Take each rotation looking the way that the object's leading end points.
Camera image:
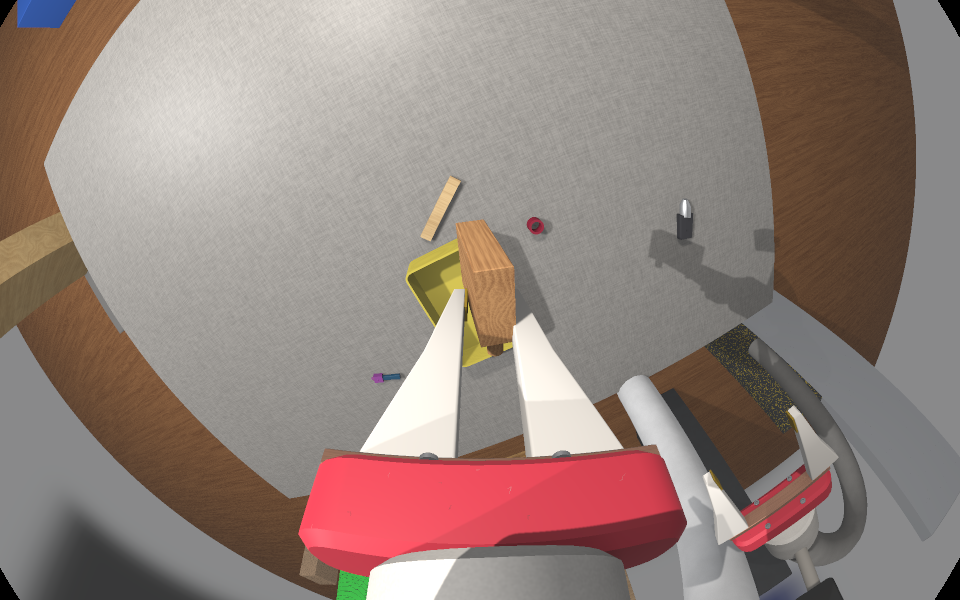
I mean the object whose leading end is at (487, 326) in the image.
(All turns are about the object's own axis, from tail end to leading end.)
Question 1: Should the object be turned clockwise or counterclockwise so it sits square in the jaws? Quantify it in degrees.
Clockwise, 10°
